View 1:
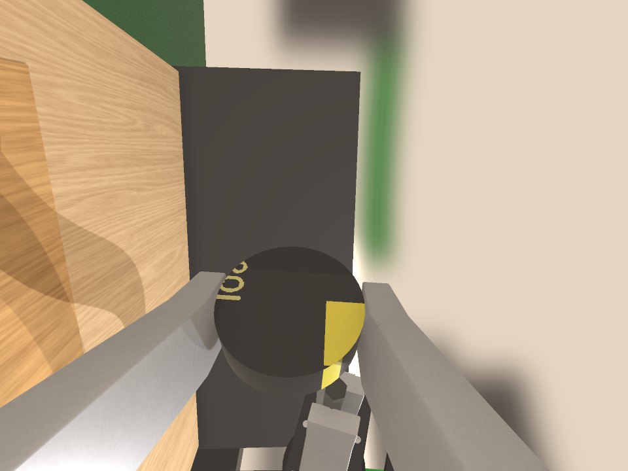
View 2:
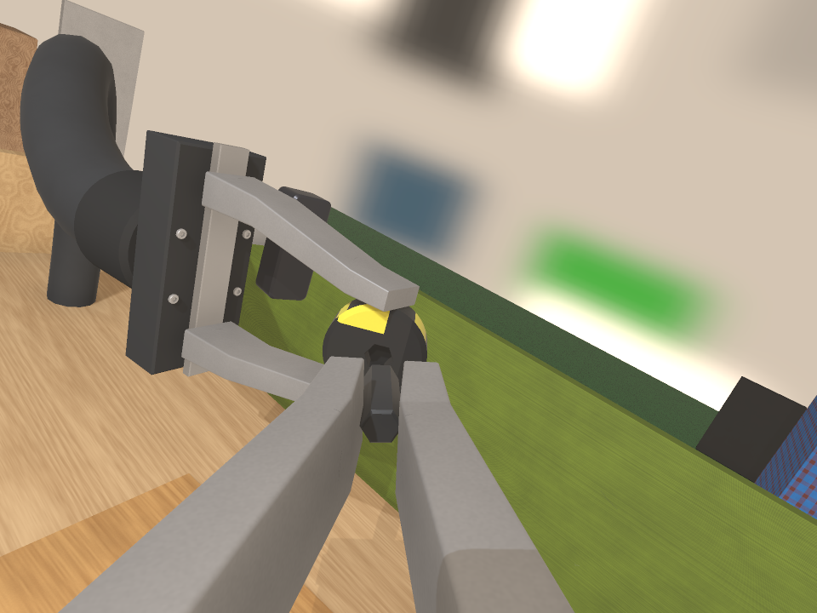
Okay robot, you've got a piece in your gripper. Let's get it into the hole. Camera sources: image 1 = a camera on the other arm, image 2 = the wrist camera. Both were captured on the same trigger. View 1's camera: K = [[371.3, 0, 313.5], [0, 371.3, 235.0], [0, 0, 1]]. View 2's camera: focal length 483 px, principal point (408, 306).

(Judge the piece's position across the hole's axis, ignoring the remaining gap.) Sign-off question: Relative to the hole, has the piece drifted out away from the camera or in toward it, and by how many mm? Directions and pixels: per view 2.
In toward the camera, 18.6 mm

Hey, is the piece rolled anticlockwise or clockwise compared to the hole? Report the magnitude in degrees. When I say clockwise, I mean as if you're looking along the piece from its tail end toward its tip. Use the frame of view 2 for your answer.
Anticlockwise, 12°

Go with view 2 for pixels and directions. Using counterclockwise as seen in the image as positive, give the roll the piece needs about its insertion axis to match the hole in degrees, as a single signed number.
-12

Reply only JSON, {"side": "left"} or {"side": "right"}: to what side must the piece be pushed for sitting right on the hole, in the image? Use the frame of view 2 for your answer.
{"side": "left"}

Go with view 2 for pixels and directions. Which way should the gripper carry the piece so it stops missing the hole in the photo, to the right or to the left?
It should carry it to the left.

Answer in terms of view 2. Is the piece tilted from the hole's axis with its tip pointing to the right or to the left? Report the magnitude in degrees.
Left, 6°

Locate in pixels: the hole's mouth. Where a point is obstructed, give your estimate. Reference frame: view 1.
(291, 324)

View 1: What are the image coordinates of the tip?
(336, 388)

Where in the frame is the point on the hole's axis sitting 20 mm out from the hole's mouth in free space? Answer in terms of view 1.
(292, 351)

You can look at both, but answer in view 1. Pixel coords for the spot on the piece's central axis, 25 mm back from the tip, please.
(332, 401)

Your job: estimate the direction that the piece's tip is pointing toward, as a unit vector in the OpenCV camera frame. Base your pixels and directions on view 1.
[0.02, -0.60, -0.80]

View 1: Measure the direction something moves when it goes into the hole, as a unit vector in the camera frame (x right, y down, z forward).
[0.03, -0.68, -0.74]

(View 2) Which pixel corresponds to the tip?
(380, 378)

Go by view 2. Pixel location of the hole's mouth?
(378, 357)

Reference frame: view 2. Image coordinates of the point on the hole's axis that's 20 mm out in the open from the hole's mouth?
(373, 378)

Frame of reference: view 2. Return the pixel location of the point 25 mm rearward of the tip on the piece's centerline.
(381, 425)

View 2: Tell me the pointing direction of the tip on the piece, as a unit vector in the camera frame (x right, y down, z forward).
[-0.06, -0.31, 0.95]

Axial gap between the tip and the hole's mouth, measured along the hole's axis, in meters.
0.0568 m

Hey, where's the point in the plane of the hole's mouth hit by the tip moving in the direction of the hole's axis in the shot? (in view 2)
(393, 317)

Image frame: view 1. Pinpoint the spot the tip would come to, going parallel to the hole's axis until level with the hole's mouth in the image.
(348, 323)
